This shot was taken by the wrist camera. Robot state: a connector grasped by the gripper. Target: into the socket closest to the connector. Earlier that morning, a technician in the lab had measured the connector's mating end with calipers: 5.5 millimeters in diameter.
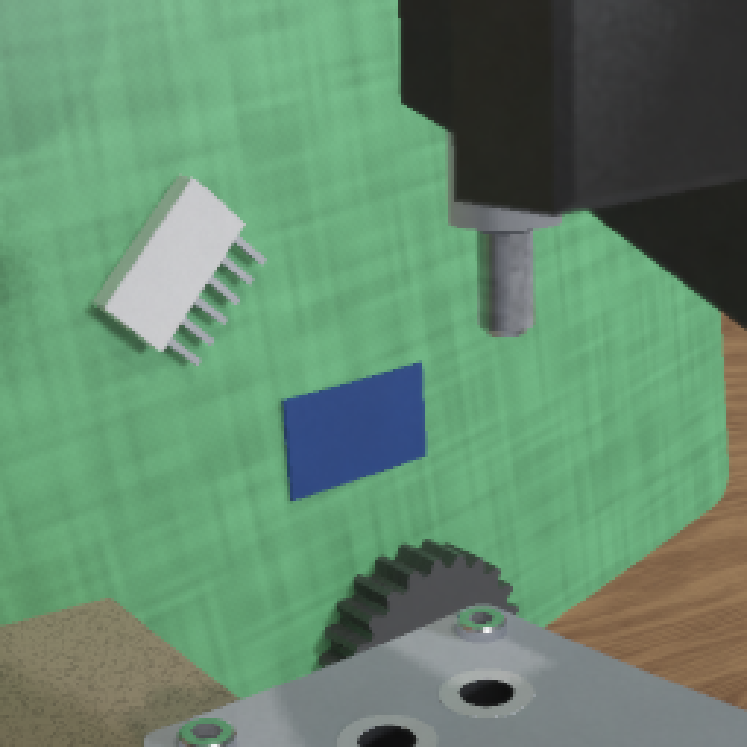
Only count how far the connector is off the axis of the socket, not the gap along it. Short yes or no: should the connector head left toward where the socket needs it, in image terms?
Yes

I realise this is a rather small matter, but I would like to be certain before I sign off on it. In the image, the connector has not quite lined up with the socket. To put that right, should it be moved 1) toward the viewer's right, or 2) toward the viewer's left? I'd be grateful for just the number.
2

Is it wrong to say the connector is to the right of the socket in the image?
No
